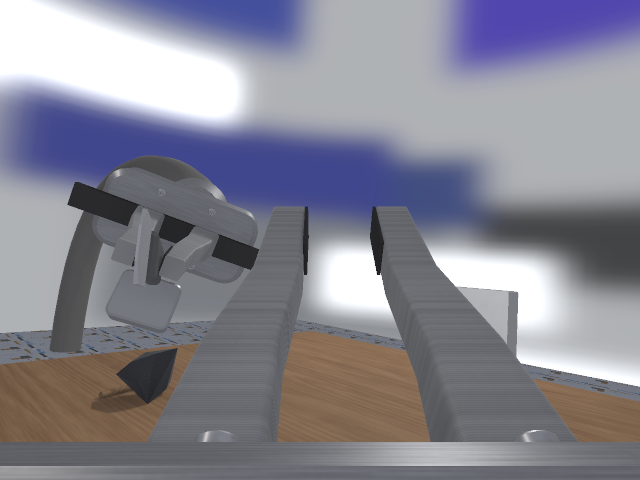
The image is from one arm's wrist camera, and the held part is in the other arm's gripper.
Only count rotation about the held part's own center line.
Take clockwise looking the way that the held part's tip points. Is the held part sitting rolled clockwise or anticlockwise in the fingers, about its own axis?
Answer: Clockwise
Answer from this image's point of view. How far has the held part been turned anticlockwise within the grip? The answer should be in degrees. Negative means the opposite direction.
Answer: 16
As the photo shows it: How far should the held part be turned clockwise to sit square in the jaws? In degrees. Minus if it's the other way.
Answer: 16
